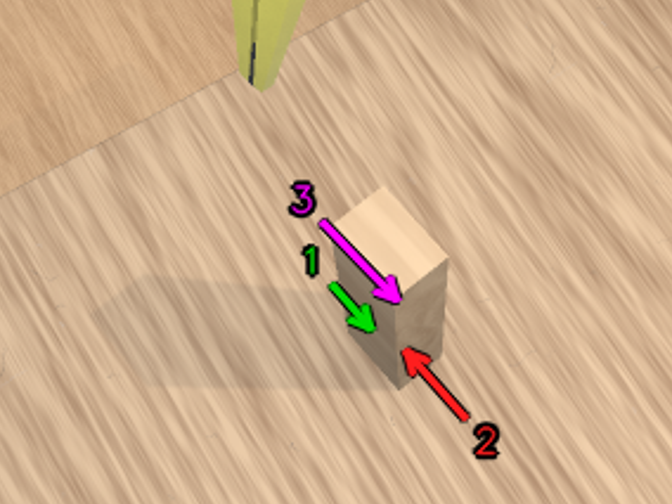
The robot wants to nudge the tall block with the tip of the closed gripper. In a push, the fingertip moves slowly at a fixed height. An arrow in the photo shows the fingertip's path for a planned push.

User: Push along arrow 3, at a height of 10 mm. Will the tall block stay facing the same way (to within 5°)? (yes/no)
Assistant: no
